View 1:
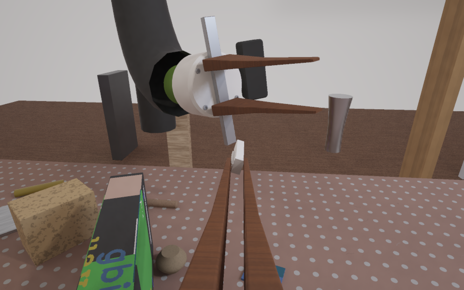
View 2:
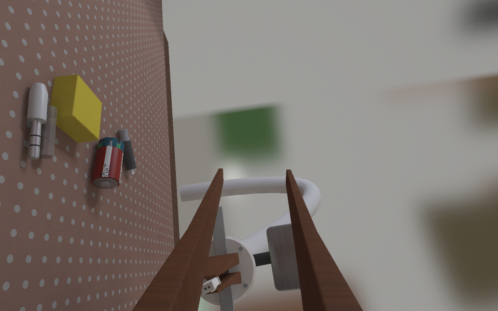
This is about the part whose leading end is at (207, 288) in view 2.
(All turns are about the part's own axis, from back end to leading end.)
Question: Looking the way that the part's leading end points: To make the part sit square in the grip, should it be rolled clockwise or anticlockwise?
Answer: anticlockwise
